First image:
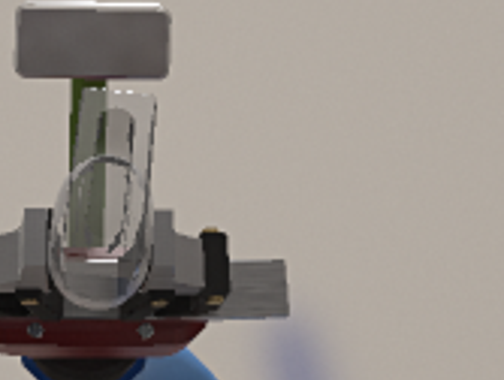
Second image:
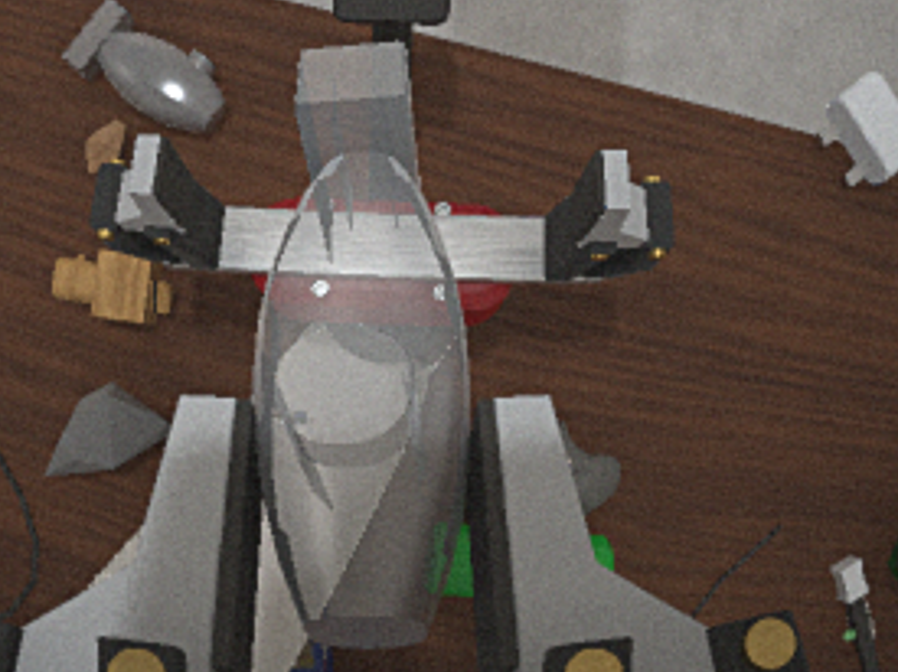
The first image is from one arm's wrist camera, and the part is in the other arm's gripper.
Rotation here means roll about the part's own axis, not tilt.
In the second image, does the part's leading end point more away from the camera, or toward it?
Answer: Away

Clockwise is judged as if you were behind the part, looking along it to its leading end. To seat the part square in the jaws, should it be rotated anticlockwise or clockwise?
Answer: Clockwise

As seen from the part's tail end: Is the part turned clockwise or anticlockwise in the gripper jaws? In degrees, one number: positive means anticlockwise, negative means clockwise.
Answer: 6

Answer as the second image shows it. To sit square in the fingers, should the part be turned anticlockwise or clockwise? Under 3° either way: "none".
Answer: Clockwise

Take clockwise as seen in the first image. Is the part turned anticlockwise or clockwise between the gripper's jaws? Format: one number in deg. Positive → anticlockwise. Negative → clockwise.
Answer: -6
